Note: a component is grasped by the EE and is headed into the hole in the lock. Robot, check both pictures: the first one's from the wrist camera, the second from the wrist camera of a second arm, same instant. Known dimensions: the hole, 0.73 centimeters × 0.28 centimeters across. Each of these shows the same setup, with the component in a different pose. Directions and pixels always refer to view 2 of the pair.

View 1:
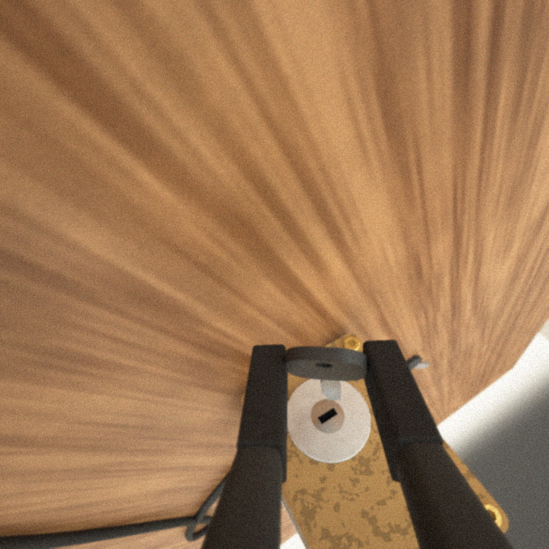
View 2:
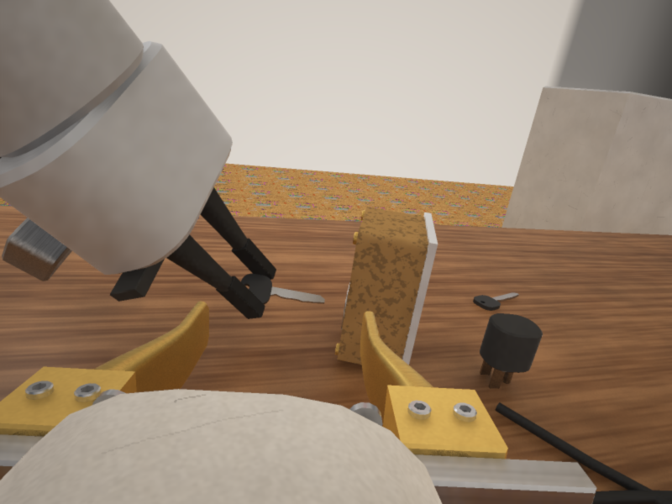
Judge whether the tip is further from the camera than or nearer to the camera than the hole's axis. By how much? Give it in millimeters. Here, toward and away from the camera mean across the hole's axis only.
Further, 1.9 mm
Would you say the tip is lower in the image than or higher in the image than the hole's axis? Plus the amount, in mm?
Lower, 0.6 mm
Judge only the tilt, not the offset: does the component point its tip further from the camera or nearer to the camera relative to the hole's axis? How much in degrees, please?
Further, 12.7°
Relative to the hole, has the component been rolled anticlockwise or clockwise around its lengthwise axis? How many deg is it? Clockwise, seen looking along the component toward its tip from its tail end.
Clockwise, 37.0°
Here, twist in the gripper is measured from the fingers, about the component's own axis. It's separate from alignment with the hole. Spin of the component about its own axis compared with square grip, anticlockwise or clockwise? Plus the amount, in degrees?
Clockwise, 6.8°
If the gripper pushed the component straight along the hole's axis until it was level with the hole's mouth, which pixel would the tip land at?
(345, 305)

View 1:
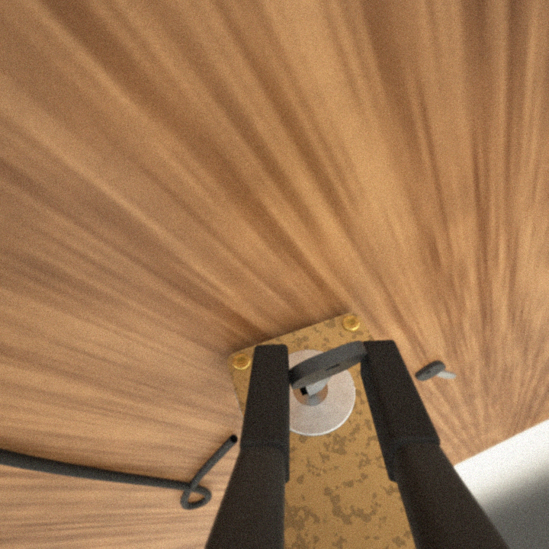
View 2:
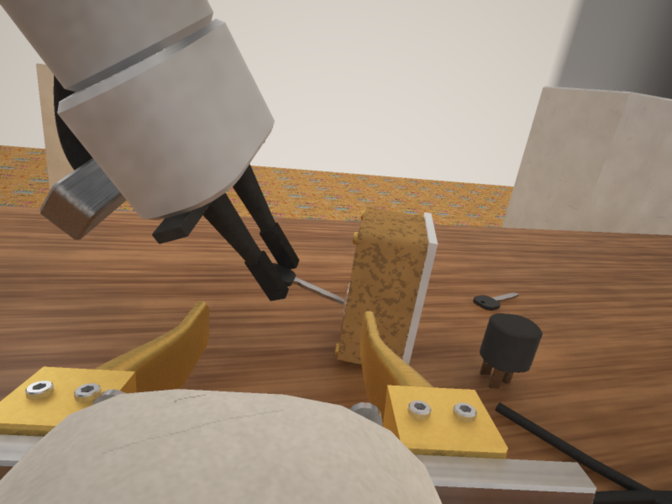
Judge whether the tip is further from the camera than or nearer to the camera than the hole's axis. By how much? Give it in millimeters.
Nearer, 1.3 mm
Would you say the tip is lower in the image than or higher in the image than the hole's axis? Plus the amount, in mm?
Higher, 1.2 mm
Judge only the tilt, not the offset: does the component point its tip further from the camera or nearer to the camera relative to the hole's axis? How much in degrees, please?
Further, 8.0°
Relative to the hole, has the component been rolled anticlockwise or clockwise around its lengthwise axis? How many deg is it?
Anticlockwise, 1.0°
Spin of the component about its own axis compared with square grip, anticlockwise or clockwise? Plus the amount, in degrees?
Anticlockwise, 19.9°
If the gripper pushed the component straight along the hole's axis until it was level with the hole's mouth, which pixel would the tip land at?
(346, 303)

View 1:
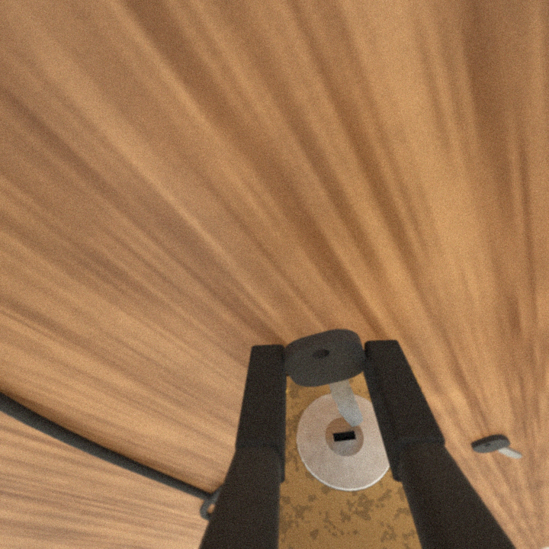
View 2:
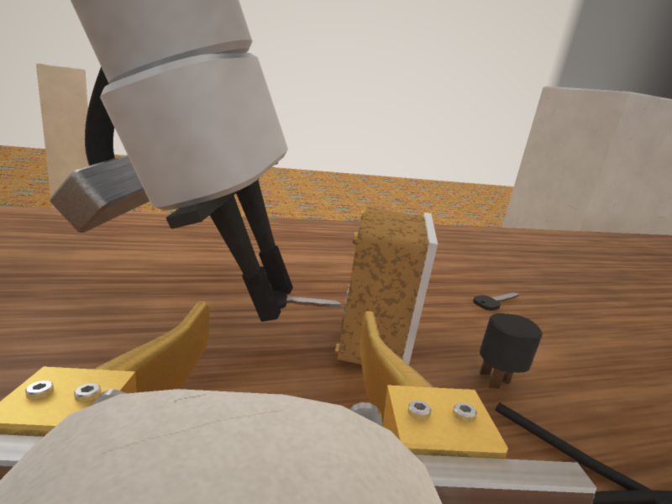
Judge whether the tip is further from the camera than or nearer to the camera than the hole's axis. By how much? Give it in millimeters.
Further, 4.3 mm
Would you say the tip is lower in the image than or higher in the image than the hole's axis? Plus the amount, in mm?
Lower, 0.6 mm
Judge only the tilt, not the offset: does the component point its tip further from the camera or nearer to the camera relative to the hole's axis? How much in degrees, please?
Further, 12.0°
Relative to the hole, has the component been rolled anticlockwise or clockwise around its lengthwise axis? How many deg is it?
Anticlockwise, 0.9°
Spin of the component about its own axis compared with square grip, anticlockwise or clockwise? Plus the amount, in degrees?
Anticlockwise, 6.4°
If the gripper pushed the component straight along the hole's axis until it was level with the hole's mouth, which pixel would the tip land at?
(346, 306)

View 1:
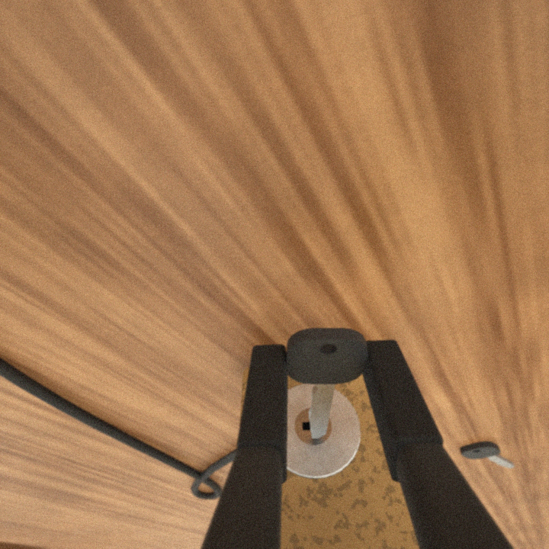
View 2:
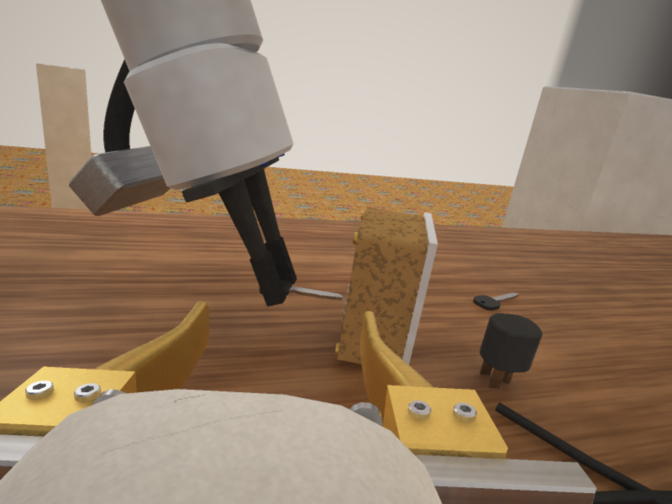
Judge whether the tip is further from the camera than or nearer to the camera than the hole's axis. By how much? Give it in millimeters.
Nearer, 1.6 mm
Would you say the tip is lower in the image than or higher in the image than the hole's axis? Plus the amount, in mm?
Higher, 3.7 mm
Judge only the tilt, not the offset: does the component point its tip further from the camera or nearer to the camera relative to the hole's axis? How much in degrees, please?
Nearer, 5.6°
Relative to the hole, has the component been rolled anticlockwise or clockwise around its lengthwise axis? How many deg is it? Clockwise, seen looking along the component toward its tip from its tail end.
0.0°
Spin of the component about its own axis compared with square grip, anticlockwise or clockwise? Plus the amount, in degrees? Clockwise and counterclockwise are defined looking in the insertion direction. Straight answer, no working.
Anticlockwise, 0.1°
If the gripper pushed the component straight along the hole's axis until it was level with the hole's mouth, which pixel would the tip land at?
(346, 299)

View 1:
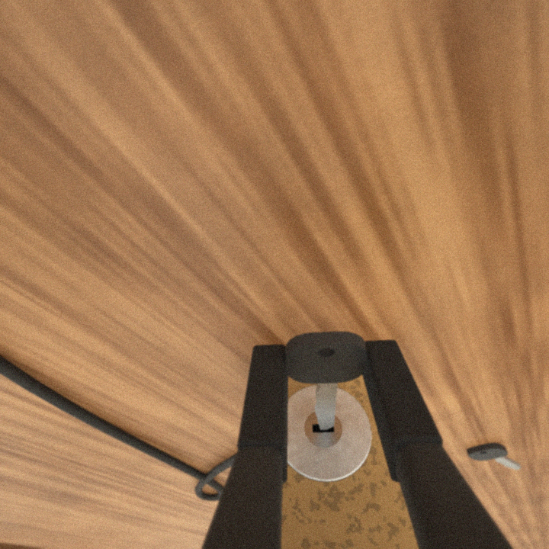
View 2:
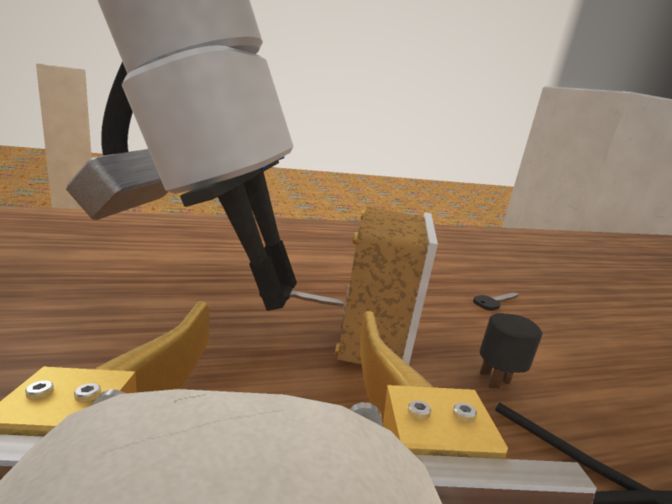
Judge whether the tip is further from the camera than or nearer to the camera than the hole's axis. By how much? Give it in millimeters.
0.0 mm
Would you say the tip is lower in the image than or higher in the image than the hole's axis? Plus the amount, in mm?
0.0 mm
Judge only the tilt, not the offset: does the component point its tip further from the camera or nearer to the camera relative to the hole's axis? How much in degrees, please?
0.0°
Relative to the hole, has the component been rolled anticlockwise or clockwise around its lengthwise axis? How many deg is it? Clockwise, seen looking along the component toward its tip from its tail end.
0.0°
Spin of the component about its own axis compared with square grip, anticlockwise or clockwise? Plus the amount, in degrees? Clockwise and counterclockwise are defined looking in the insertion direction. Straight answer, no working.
0.0°
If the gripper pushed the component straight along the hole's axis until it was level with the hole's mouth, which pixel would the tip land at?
(345, 305)

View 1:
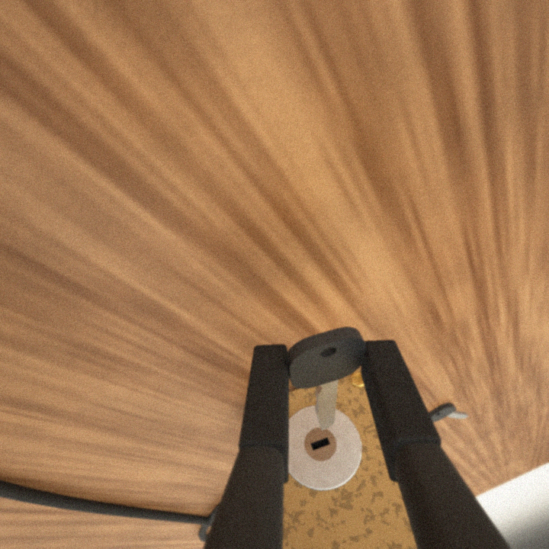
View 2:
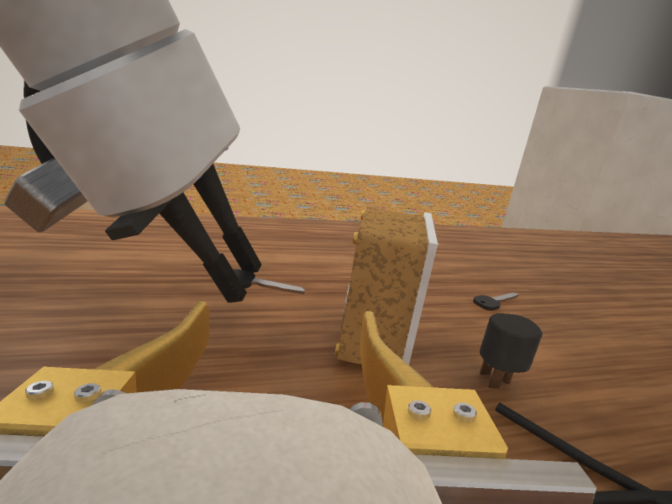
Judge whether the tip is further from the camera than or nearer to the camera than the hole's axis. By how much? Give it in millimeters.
Nearer, 1.5 mm
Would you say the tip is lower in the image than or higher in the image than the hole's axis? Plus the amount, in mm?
Higher, 3.0 mm
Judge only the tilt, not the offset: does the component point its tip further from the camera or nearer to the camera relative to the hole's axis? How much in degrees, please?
Nearer, 1.0°
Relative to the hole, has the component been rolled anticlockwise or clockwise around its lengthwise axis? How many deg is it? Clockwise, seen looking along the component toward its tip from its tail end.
Clockwise, 1.9°
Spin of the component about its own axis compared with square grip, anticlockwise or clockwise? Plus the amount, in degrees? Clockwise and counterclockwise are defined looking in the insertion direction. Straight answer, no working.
Anticlockwise, 16.1°
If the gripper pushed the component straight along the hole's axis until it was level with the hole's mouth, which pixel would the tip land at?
(346, 300)
